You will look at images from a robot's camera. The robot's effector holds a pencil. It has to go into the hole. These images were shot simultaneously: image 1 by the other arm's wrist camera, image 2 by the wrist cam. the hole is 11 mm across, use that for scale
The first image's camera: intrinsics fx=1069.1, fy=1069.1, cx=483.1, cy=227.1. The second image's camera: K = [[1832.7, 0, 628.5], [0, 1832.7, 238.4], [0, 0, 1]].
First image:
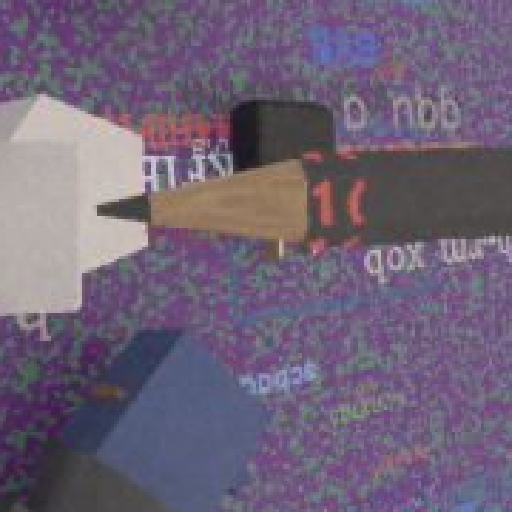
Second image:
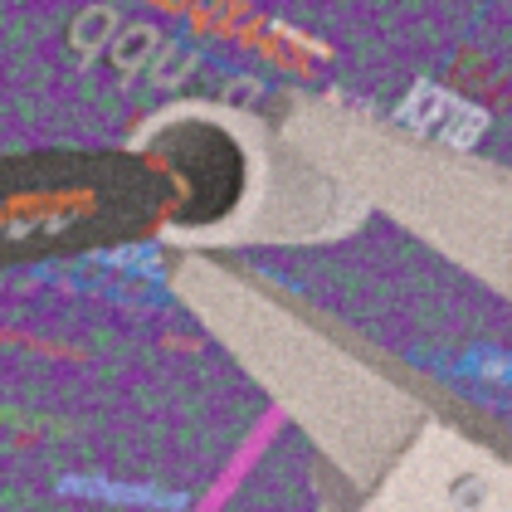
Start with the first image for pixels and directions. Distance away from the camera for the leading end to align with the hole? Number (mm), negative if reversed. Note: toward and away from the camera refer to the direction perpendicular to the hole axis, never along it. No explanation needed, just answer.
0.7
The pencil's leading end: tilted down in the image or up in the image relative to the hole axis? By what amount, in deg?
Down, 3°
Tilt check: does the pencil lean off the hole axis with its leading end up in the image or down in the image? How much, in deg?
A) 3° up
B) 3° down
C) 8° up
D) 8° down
B
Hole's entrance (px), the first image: (80, 226)
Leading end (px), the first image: (96, 210)
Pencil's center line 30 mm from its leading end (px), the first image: (428, 195)
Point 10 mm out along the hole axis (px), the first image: (200, 226)
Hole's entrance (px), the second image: (192, 173)
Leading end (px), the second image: (186, 188)
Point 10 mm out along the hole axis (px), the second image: (165, 169)
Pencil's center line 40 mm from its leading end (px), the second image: (44, 203)
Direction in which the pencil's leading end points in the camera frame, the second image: [0.03, -0.06, 1.00]
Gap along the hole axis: 1.2 mm
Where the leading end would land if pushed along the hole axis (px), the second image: (189, 189)
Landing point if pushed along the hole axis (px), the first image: (81, 210)
